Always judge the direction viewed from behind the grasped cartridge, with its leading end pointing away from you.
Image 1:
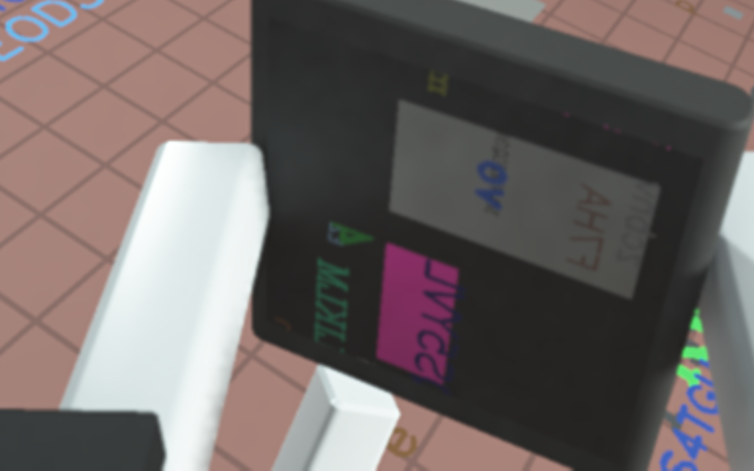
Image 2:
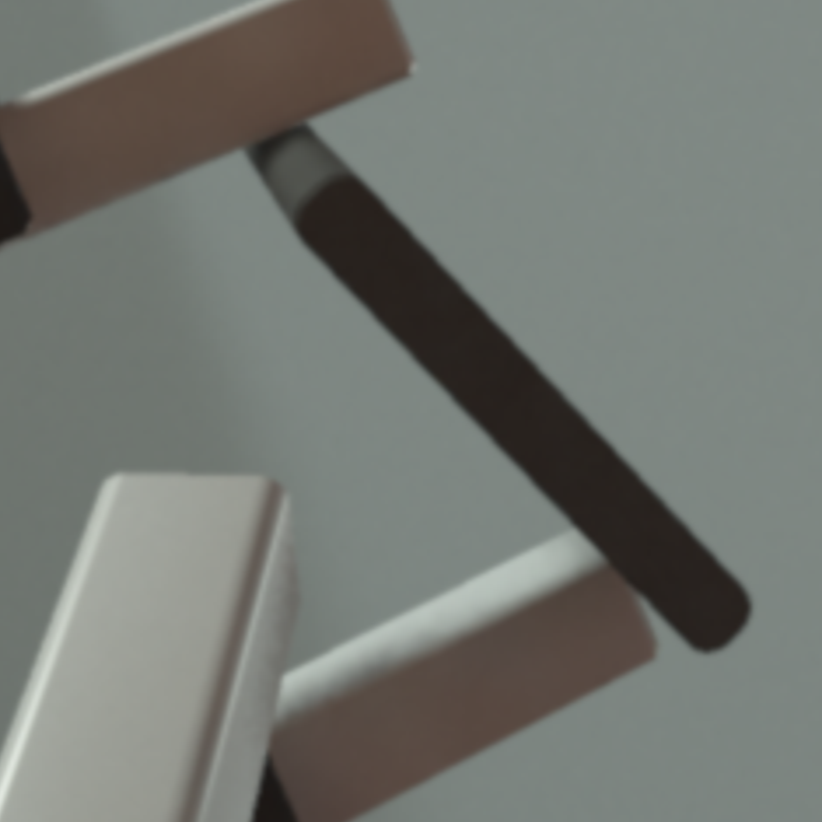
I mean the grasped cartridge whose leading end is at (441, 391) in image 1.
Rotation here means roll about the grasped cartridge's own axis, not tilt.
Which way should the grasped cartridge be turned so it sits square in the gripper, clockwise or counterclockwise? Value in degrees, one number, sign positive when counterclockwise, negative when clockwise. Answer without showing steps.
20
